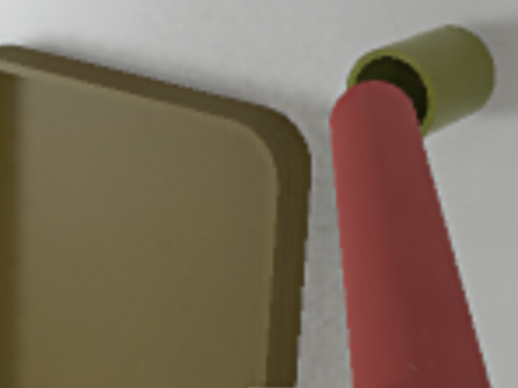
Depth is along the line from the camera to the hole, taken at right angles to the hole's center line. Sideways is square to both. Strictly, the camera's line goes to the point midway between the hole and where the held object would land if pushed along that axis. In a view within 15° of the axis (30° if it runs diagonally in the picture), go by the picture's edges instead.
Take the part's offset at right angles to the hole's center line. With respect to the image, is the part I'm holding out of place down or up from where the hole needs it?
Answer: down
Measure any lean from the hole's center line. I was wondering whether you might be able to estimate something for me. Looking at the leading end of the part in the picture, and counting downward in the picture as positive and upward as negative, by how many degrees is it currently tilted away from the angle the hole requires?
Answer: -19°
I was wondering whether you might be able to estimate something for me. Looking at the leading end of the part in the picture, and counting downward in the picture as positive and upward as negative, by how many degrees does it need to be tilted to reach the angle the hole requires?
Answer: +19°
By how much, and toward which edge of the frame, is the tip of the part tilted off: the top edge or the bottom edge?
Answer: 19° toward the top edge
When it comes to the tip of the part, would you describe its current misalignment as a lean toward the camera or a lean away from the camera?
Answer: Away
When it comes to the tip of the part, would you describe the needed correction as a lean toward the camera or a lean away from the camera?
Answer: Toward
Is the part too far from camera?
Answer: No
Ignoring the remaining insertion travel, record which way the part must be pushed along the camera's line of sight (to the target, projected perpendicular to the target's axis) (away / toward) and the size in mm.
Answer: Away, 2.5 mm
